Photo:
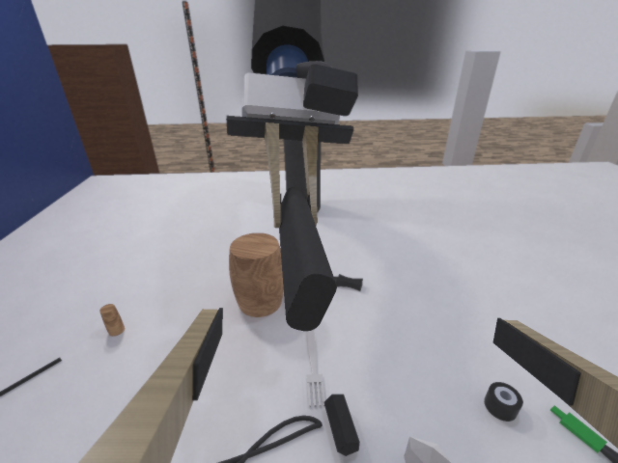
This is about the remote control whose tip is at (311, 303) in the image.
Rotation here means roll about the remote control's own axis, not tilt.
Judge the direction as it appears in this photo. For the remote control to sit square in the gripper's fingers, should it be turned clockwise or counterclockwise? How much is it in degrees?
Counterclockwise, 17°
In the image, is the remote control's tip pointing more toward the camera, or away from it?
Toward
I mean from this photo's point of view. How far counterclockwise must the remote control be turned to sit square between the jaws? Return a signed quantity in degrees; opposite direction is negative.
17
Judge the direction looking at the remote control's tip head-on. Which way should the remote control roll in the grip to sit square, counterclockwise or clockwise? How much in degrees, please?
Counterclockwise, 17°
